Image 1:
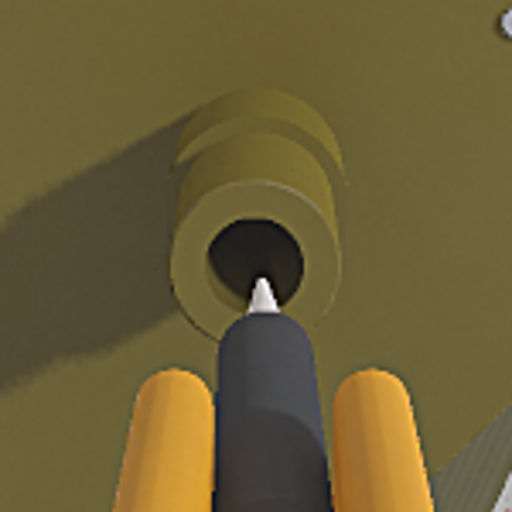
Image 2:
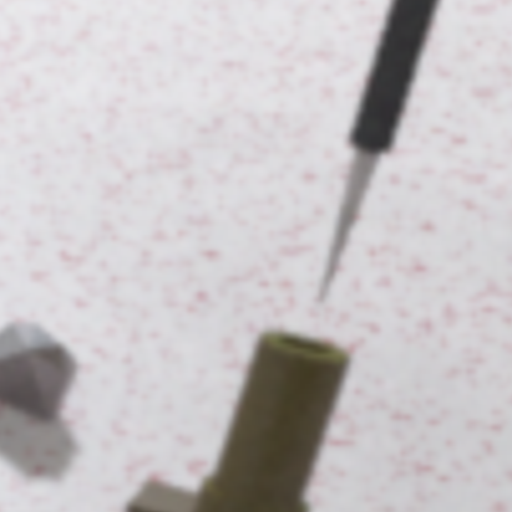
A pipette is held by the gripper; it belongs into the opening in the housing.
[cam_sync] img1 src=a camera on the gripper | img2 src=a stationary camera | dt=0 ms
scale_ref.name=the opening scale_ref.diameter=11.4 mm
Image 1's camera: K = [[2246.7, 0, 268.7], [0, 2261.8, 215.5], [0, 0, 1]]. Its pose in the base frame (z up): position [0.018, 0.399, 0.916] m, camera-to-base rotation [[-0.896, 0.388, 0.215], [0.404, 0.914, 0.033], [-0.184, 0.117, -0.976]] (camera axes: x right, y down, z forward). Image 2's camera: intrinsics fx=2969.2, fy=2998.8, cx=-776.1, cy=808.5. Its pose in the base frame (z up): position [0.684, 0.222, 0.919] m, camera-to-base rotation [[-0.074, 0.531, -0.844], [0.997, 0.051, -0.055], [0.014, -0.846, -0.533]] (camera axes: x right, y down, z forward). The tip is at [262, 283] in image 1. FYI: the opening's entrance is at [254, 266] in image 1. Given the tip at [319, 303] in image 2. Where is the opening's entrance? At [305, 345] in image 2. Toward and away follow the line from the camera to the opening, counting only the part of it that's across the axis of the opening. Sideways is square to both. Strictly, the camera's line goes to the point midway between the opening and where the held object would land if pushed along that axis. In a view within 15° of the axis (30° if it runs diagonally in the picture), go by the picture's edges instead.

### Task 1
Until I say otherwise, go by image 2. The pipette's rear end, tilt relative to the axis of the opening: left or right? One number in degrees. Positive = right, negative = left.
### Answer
-1
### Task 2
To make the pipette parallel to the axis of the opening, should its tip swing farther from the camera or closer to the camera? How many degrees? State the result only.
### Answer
farther, 1°
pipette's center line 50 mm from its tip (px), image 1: [267, 402]
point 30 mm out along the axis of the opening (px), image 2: [351, 207]
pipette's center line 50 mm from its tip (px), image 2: [394, 67]
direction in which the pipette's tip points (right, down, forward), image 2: [-0.16, 0.90, 0.40]
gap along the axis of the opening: 8.9 mm
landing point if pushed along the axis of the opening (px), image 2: [306, 344]
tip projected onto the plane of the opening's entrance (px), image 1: [262, 265]
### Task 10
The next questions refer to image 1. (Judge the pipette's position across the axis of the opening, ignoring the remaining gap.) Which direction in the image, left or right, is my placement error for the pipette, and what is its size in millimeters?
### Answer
Right, 0.9 mm
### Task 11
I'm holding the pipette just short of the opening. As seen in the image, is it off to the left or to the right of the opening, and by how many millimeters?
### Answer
To the right, 0.9 mm
